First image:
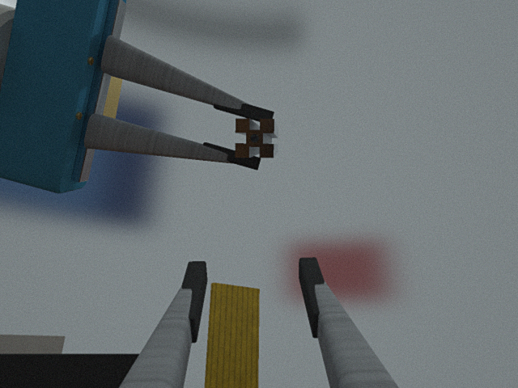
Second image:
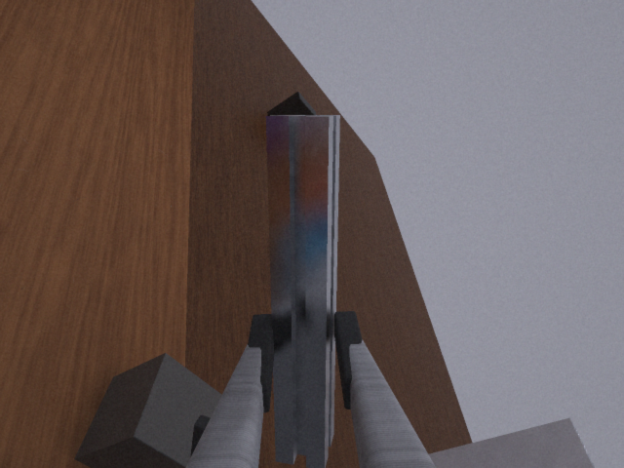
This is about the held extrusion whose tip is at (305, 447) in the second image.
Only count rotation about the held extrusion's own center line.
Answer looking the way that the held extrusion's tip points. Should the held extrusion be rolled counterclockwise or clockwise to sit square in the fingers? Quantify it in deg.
Counterclockwise, 15.0°
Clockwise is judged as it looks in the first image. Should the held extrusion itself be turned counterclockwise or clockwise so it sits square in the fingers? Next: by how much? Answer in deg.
Clockwise, 15.0°
